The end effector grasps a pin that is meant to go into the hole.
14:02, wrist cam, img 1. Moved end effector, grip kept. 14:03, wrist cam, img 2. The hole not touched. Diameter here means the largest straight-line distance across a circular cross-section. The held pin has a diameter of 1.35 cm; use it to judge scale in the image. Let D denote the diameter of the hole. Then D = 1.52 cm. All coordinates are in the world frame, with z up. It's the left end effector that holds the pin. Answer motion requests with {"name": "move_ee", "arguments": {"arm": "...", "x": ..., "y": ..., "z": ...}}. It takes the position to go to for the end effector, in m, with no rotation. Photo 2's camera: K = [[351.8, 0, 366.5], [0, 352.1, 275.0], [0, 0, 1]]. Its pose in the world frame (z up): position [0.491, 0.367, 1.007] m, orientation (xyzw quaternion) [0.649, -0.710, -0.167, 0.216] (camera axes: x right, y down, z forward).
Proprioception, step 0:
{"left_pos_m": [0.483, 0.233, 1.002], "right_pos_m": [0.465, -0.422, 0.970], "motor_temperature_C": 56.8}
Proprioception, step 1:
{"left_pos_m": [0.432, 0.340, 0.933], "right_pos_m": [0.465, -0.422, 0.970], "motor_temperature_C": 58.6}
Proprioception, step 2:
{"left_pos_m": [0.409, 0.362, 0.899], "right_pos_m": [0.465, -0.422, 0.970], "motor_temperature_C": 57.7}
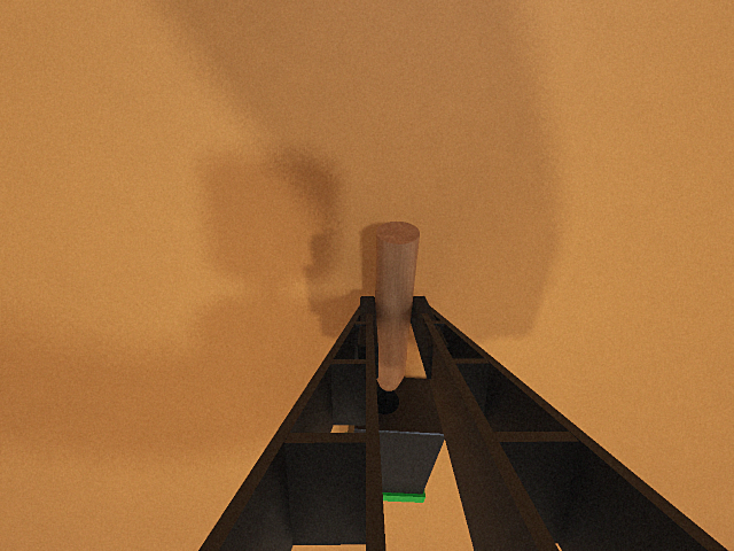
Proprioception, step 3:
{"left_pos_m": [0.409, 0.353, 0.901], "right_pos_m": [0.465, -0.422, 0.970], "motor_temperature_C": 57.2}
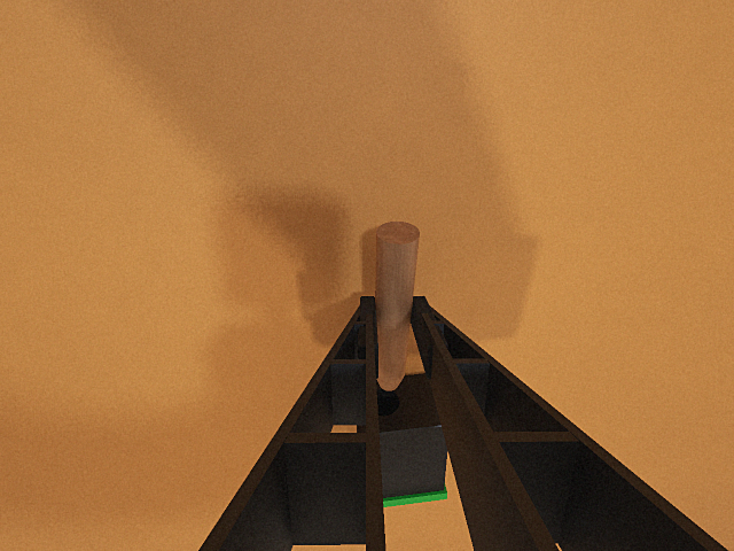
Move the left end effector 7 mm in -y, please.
{"name": "move_ee", "arguments": {"arm": "left", "x": 0.409, "y": 0.346, "z": 0.901}}
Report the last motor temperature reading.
57.2 C
